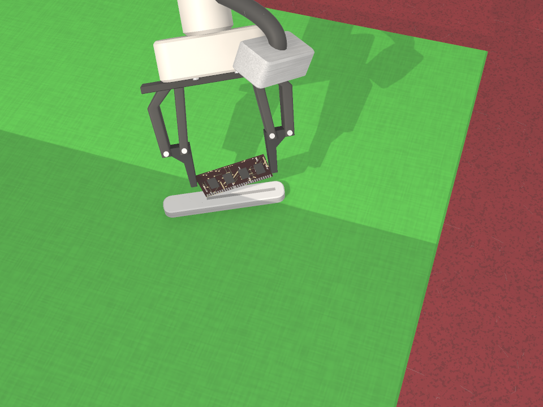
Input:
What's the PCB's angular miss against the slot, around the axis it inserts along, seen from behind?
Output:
3 degrees counterclockwise

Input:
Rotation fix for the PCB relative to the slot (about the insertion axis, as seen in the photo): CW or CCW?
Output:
CW

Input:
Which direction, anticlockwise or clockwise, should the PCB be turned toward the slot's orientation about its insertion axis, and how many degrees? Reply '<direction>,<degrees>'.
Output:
clockwise,3

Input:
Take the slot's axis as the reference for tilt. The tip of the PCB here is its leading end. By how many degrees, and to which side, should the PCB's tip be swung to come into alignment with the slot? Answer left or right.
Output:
12 degrees, left

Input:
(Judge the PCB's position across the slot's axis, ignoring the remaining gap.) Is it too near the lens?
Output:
Yes

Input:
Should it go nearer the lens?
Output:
No

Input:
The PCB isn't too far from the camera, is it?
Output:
No, it isn't.
